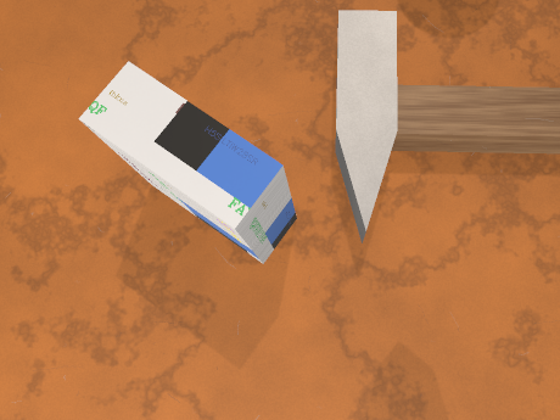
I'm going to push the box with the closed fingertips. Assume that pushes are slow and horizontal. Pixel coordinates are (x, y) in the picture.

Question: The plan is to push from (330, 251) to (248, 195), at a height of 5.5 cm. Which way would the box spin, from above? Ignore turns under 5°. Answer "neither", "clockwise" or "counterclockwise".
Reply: neither
